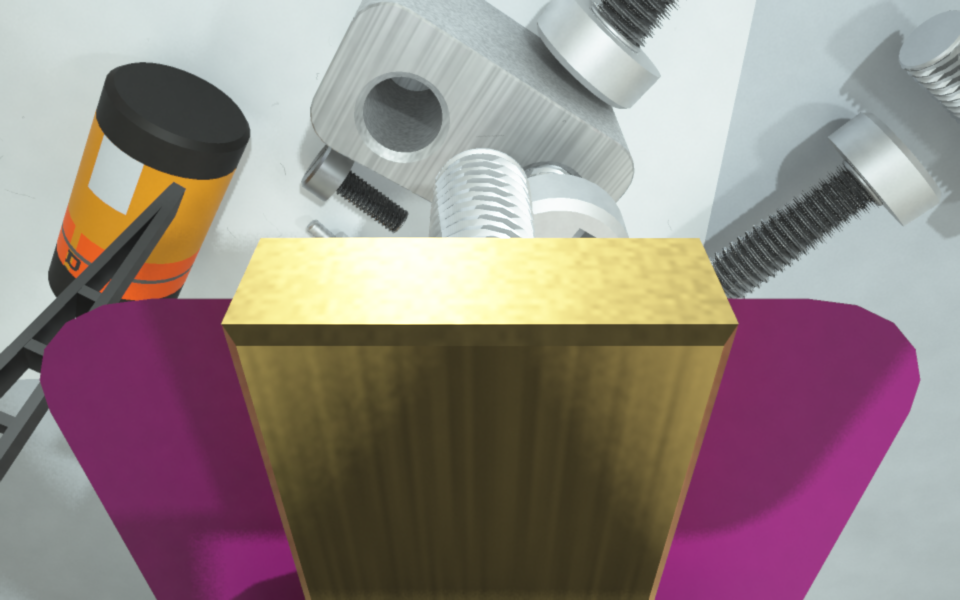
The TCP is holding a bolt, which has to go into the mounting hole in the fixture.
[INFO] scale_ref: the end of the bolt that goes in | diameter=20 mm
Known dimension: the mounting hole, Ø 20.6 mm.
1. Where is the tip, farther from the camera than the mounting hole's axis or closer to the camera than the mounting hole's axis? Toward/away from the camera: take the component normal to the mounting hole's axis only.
closer
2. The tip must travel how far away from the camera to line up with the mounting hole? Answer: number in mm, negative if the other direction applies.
+6
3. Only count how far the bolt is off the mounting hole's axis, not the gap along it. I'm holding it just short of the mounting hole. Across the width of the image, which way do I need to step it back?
To the left.
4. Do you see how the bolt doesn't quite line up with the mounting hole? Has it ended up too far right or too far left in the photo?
It's ended up too far right.
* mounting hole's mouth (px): (402, 119)
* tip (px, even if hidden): (481, 190)
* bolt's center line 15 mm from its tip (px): (482, 230)
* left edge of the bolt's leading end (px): (437, 184)
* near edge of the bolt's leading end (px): (488, 150)
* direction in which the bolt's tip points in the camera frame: [0.00, -0.62, 0.79]
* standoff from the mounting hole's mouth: 44 mm
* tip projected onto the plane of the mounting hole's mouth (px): (481, 107)
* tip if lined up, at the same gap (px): (383, 204)
